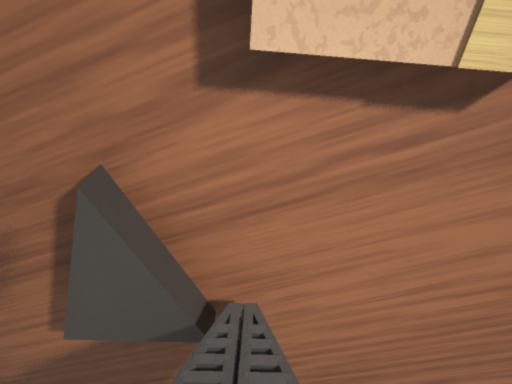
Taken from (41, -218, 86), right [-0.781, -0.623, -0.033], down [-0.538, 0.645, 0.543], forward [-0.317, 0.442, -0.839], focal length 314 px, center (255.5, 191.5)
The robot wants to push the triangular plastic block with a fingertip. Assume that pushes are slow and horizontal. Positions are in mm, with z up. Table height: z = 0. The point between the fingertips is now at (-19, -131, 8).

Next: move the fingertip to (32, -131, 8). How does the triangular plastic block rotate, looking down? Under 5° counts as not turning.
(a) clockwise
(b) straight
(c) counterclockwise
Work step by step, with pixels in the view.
The push goes from (243, 310) to (125, 247).
In the view, it goes mostly left.
The center of mass is at (128, 286).
The push's line passes above the center of mass.
Pushing left, above the center of mass, turns it counterclockwise.
Answer: c

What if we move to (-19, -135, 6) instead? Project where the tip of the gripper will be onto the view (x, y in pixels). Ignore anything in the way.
(251, 301)

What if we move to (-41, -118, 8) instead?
(266, 345)
